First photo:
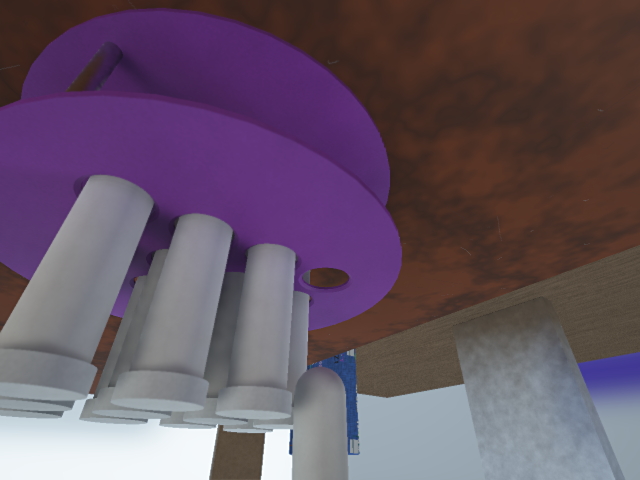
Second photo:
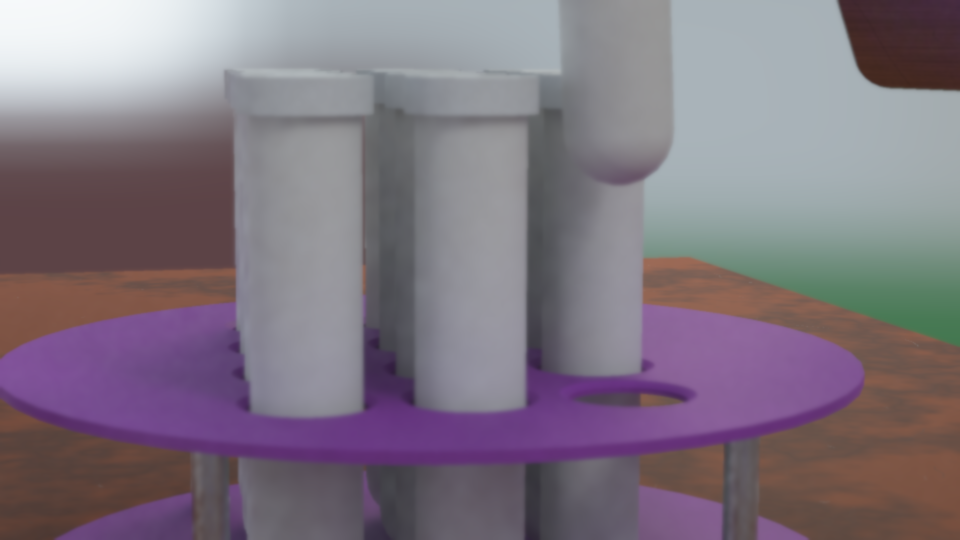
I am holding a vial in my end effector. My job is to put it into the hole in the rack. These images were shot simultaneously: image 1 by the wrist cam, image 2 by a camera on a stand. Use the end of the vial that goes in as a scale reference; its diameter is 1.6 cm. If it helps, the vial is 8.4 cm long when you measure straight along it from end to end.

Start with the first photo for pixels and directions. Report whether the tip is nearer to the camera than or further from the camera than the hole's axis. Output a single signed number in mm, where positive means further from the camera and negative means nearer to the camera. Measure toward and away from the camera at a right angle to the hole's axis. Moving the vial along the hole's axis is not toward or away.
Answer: 0.4

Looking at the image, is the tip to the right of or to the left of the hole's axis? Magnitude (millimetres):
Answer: 1.7 mm left

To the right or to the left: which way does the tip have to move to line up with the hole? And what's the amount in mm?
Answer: 1.7 mm right

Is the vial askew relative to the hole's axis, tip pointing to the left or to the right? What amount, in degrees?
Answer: 1° left

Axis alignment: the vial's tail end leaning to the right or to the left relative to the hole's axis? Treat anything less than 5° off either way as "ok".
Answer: ok

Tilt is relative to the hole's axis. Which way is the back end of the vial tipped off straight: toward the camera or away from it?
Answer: The back end is tipped away from the camera.

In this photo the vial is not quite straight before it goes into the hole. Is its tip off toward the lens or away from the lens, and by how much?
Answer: Toward the lens, 6°
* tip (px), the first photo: (320, 367)
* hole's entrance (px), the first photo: (325, 281)
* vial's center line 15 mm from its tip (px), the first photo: (320, 420)
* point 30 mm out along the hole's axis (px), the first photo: (325, 364)
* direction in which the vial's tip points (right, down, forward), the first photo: [0.00, -0.88, 0.48]
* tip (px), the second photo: (620, 183)
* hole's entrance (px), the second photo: (628, 392)
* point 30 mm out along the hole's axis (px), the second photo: (631, 190)
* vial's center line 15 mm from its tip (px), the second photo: (617, 81)
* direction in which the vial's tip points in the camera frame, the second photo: [0.05, 0.98, 0.21]
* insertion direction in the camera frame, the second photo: [0.00, 0.99, 0.13]
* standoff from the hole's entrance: 30.9 mm
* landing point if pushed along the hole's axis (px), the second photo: (617, 391)
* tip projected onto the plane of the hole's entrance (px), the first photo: (321, 281)

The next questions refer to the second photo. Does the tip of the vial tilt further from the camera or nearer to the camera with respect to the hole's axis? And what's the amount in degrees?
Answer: 5° further

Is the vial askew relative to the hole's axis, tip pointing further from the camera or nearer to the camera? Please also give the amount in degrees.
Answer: 5° further
